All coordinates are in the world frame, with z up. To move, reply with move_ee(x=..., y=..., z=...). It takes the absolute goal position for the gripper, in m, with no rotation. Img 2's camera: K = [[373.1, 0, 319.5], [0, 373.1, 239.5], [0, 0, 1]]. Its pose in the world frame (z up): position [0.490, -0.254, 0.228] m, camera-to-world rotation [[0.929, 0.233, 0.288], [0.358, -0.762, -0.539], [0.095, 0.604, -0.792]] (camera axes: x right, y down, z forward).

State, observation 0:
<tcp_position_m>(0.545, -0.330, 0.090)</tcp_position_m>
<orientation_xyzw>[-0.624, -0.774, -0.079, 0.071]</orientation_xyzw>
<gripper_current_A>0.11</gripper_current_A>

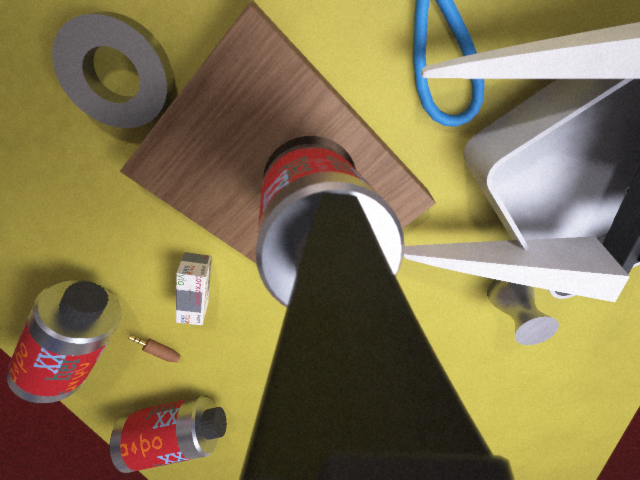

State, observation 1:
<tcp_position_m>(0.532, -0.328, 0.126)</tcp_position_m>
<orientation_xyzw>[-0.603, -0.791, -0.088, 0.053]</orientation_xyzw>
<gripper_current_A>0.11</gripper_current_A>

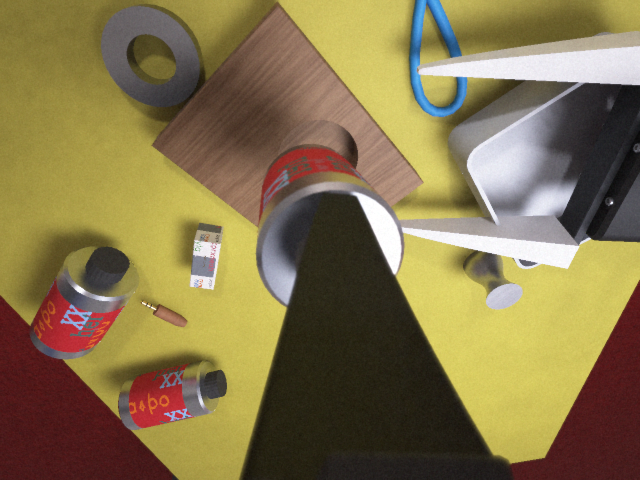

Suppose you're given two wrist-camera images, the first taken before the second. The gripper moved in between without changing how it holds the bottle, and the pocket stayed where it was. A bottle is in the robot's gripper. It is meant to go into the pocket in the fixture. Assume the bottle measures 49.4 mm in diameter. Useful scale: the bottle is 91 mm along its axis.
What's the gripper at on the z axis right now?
0.126
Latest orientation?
[-0.603, -0.791, -0.088, 0.053]
